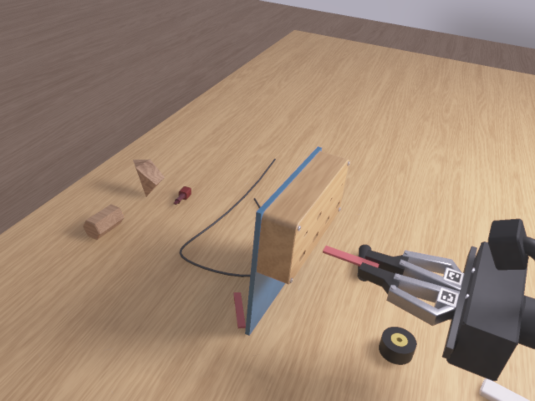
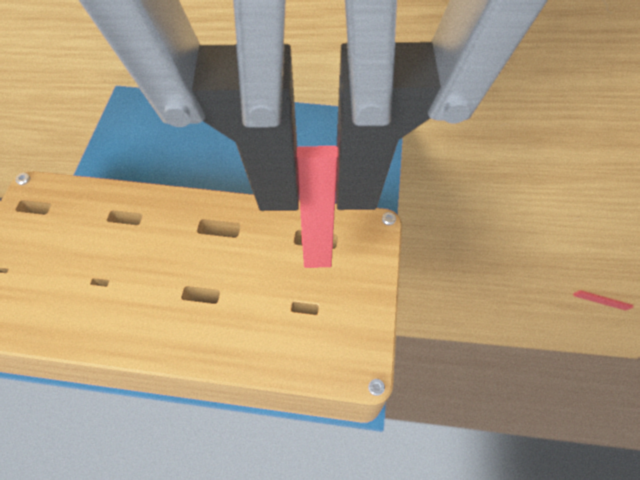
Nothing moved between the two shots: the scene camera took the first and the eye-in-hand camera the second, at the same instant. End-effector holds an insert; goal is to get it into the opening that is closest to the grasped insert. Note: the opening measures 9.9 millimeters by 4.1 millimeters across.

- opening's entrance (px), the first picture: (305, 234)
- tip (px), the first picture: (324, 249)
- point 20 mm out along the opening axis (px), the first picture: (324, 240)
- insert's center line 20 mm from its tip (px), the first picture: (343, 255)
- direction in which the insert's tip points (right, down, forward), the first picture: [-0.90, -0.30, 0.32]
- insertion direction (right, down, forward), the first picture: [-0.90, -0.30, 0.31]
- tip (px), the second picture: (317, 263)
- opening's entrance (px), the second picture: (305, 307)
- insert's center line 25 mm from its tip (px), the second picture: (317, 222)
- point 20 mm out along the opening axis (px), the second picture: (303, 284)
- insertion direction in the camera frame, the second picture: [0.01, 0.49, 0.87]
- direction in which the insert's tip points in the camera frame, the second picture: [0.00, 0.49, 0.87]
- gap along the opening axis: 0.022 m
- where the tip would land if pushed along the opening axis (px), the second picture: (318, 291)
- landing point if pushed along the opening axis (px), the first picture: (303, 241)
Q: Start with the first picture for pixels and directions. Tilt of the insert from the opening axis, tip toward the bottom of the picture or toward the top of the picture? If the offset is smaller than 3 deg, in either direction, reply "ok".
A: ok
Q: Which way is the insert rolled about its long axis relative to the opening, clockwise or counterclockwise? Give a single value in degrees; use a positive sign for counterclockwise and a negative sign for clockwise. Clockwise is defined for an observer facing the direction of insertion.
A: 8
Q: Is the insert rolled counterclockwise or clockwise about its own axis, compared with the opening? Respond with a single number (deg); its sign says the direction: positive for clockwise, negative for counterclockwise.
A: -8
